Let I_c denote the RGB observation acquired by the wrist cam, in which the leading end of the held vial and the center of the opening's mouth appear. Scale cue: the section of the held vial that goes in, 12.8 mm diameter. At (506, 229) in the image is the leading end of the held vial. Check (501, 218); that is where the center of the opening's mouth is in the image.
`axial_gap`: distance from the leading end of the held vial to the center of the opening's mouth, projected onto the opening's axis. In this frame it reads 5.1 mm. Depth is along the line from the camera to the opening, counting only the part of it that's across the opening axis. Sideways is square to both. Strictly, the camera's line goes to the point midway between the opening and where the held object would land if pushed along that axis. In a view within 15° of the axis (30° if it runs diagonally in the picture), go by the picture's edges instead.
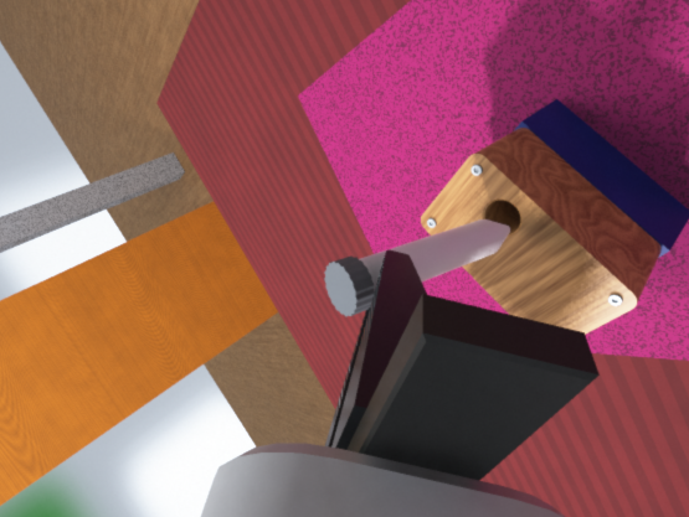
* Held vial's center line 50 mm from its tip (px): (401, 267)
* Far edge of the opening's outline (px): (489, 229)
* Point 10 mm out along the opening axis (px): (489, 228)
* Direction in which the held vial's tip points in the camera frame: [0.83, -0.26, 0.50]
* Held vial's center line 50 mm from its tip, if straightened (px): (434, 294)
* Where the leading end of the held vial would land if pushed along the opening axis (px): (512, 224)
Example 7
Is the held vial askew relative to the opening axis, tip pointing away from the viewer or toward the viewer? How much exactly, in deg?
Toward, 5°
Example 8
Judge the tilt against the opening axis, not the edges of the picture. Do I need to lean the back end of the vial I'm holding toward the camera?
Yes.
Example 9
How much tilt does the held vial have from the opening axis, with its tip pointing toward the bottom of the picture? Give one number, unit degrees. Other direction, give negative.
+14
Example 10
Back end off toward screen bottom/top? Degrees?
Toward screen top, 14°
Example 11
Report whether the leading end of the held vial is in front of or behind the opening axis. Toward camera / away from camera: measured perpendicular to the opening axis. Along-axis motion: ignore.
In front
